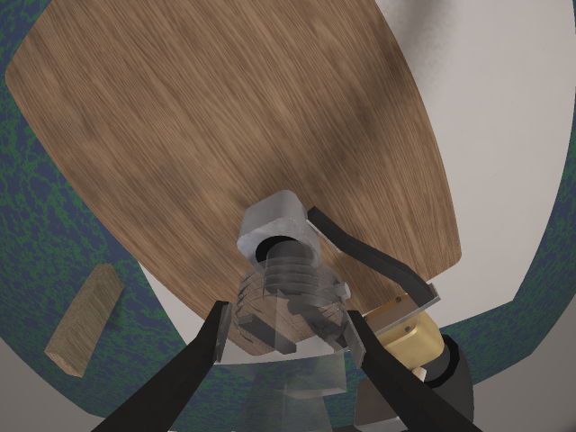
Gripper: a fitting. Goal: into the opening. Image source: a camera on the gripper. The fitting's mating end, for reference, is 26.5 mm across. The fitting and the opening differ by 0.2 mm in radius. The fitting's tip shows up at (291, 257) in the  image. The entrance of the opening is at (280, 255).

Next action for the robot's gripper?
Swing the fitting's tail end 4.6° closer to the camera, pivoting on its tip. Move the fitting 6 mm left. Then slide it straight in.
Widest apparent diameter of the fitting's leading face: 48 px
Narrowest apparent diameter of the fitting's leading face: 32 px
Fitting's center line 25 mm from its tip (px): (291, 297)
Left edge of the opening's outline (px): (255, 255)
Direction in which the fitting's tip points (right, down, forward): [0.02, -0.62, 0.78]
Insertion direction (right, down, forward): [0.01, -0.56, 0.83]
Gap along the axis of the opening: 1 mm
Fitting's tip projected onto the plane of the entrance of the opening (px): (291, 256)
